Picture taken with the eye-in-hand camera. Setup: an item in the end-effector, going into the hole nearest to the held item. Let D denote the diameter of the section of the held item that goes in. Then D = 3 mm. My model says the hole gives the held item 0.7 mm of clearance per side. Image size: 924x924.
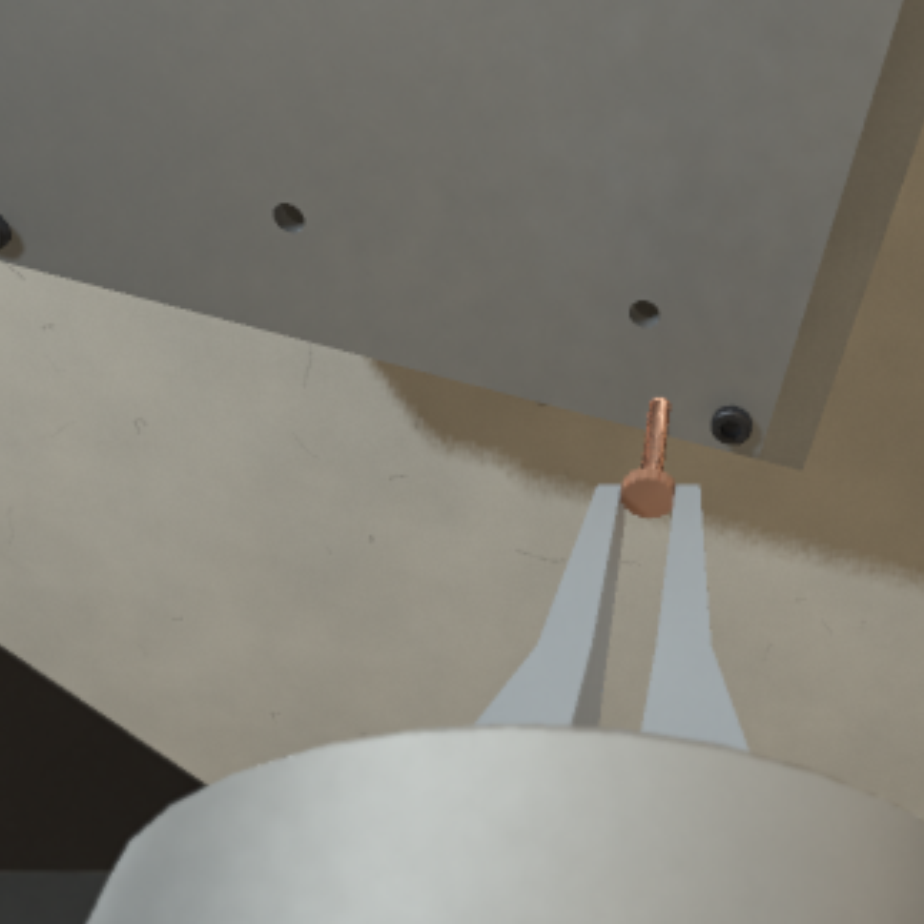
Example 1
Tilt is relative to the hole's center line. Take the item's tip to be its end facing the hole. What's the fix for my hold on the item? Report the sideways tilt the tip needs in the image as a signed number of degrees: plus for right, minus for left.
6°
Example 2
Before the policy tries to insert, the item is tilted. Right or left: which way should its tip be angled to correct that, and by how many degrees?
Right, 6 degrees
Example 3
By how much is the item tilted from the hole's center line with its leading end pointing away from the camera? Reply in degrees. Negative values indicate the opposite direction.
-4
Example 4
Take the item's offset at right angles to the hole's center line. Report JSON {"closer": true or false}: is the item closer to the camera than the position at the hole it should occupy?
{"closer": false}
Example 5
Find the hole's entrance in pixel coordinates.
[644, 314]
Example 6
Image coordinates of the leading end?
[660, 404]
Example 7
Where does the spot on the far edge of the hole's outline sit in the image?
[640, 326]
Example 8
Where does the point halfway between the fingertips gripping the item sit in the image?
[650, 497]
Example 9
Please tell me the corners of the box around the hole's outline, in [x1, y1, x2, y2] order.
[629, 300, 659, 327]
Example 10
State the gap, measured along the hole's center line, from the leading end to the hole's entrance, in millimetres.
10.2 mm
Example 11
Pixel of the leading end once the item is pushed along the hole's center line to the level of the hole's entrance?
[671, 367]
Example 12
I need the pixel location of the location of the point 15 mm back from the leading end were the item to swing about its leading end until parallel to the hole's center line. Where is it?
[641, 467]
